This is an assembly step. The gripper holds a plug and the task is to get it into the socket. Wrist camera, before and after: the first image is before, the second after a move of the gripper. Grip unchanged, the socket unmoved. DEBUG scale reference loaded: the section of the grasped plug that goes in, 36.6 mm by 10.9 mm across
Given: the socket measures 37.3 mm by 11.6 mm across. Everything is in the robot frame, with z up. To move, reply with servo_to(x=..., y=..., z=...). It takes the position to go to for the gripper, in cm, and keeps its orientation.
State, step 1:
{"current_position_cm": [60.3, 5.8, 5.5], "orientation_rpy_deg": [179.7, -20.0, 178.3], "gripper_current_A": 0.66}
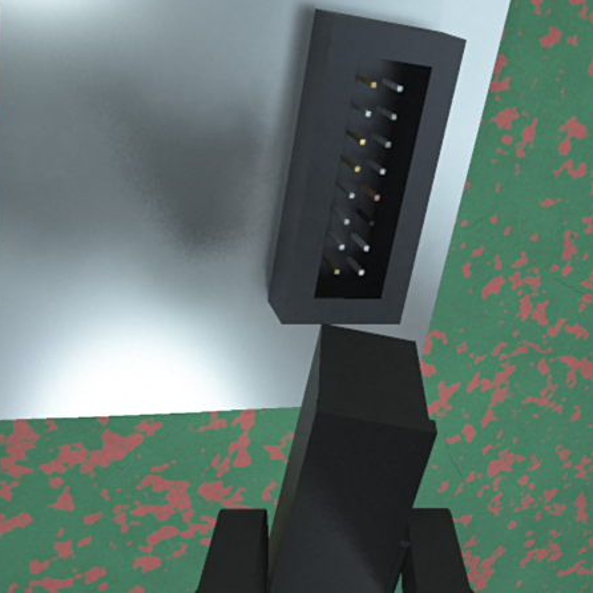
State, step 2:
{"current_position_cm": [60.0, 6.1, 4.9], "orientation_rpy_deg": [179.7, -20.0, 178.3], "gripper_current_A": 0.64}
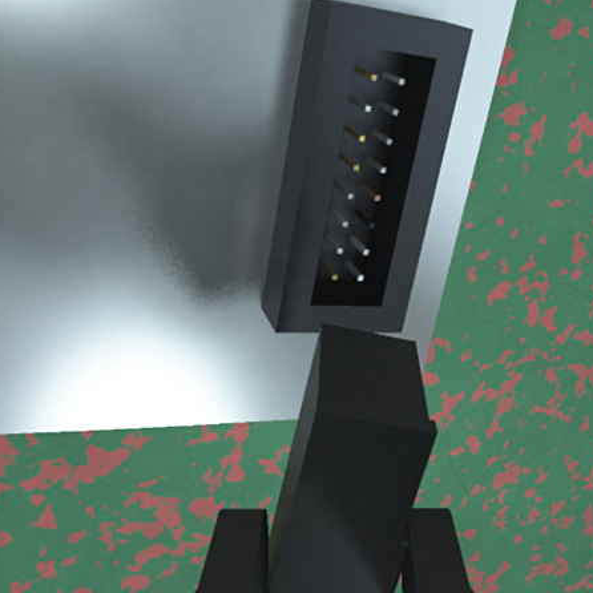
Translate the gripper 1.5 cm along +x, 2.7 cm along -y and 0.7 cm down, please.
servo_to(x=61.5, y=3.4, z=4.2)
